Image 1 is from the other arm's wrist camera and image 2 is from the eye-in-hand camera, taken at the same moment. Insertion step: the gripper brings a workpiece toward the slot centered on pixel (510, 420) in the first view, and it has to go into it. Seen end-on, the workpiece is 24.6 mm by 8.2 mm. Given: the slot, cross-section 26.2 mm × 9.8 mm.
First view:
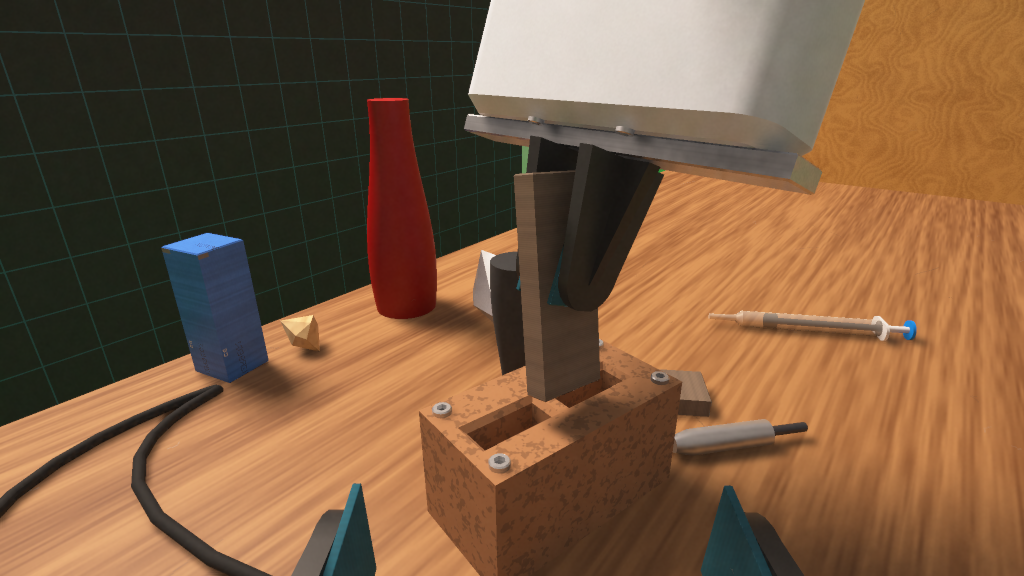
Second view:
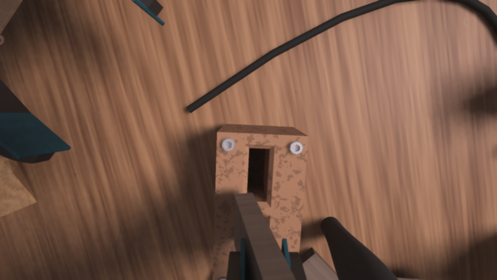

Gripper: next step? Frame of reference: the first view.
Swing the workpiece's rear end 4° right and 12° toward the camera, pivoting on its tip. Twist it 3° clockwise, as seen from its rear end. Shift the workpiece 17.2 mm left and 6.6 mm toward the camera. Then slide it straight in.
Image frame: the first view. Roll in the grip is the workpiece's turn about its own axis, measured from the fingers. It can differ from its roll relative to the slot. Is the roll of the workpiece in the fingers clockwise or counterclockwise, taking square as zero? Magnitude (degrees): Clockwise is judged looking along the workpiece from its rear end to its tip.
0°
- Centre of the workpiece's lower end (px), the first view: x=564, y=387
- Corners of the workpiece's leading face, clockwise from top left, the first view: x=529, y=395, x=581, y=374, x=598, y=380, x=545, y=402
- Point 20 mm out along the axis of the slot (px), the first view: x=509, y=365
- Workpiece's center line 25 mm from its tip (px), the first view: x=561, y=311
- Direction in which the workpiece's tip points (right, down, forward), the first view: [0.06, 0.98, 0.20]
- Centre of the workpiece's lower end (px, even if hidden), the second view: x=243, y=218
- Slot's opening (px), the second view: x=258, y=176
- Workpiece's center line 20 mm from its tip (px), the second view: x=252, y=244
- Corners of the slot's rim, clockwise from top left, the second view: x=249, y=148, x=270, y=149, x=266, y=203, x=246, y=202
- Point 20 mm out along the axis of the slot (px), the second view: x=259, y=190
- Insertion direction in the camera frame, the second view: [0.00, -0.15, 0.99]
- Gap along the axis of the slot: 8.1 mm
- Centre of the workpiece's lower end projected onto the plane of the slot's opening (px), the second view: x=243, y=210
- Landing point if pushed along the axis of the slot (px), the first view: x=564, y=409
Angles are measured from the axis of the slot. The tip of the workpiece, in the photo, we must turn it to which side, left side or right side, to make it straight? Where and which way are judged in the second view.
right
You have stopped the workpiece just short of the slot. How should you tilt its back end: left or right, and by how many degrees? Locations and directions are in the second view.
Left, 11°
